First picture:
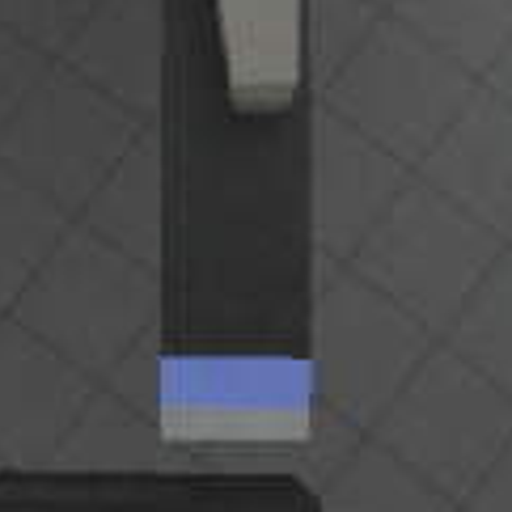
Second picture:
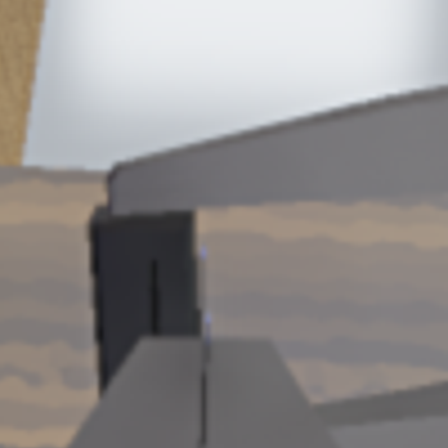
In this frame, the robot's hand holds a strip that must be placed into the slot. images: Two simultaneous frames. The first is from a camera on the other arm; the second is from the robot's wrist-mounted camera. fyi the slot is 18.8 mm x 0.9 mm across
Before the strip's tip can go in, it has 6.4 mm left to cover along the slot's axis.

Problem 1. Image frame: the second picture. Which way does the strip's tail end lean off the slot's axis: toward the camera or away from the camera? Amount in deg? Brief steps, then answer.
If it were straight, the strip would be seen about 16° from end-on
It's seen about 17° from end-on
Its tail end leans 17 - 16 = 1° away from the camera, so its tip points toward the camera
=> Away, 1 degree
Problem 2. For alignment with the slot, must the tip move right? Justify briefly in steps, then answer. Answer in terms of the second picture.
Tip at (205, 294), slot at (154, 314)
Gap along the axis ≈ 6.4 mm
Pushed straight in, it lands at (206, 284)
Its miss has a component of 47.2 px right
Scale that way ≈ 5.78 px/mm
Offset = 47.2 / 5.78 = 8.2 mm
=> No
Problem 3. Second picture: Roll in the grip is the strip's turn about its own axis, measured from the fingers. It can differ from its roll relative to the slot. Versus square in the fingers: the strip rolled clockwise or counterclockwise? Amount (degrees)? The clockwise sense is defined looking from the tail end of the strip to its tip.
Counterclockwise, 1 degree
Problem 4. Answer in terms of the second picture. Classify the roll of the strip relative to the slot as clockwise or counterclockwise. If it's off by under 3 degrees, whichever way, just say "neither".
neither
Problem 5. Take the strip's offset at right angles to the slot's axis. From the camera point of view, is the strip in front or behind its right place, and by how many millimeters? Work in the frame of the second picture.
In front, 6.6 mm
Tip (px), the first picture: (234, 439)
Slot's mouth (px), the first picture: (188, 481)
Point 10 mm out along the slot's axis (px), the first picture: (190, 405)
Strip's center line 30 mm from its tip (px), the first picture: (236, 194)
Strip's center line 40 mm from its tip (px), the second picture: (205, 381)
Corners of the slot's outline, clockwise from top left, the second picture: (149, 262), (154, 262), (160, 365), (154, 365)
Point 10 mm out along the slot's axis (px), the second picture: (151, 332)
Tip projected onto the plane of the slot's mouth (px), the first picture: (233, 491)
